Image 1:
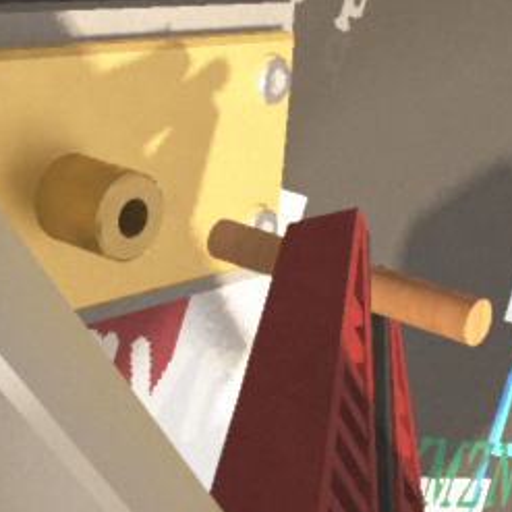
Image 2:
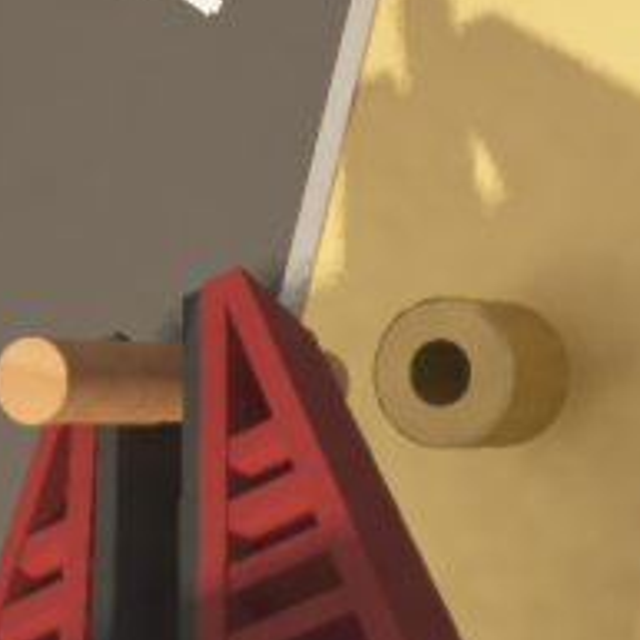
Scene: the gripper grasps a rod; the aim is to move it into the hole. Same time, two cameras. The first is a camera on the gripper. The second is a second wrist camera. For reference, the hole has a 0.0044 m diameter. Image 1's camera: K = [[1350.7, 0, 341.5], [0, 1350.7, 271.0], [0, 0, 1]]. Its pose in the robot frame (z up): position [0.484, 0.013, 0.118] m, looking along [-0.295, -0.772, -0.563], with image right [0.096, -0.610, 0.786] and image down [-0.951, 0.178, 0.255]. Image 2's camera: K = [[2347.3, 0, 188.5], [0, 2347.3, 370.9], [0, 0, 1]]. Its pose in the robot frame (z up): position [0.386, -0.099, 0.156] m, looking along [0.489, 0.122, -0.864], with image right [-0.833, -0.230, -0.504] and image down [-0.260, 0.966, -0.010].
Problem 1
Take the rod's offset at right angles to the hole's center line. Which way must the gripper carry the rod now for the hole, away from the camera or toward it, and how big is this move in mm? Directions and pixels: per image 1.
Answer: Away from the camera, 2 mm.
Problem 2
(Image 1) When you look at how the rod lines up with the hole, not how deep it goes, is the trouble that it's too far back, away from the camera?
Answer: No
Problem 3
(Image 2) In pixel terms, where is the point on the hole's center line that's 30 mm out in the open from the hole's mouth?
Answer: [203, 367]
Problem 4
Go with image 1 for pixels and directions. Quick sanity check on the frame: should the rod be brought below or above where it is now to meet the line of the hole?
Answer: Below
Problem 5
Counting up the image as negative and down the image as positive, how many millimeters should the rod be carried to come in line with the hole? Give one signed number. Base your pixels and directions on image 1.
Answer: +1 mm
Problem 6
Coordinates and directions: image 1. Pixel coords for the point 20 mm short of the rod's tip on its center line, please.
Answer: [384, 292]
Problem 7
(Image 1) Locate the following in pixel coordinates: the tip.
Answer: [221, 238]
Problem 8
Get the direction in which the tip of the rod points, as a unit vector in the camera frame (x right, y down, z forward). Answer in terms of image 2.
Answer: [0.50, 0.01, 0.86]
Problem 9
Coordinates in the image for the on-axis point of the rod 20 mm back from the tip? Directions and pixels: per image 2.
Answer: [140, 382]
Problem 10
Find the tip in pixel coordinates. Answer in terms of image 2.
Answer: [318, 384]
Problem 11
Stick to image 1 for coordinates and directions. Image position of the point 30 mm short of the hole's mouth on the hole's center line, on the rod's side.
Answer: [359, 293]
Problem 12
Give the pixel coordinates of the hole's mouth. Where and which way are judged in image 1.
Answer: [133, 218]
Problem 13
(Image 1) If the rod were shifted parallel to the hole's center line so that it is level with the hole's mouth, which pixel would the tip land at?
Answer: [125, 207]
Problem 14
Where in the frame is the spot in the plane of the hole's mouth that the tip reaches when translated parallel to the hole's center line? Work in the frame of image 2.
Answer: [416, 385]
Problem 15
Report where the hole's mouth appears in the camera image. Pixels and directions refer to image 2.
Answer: [440, 372]
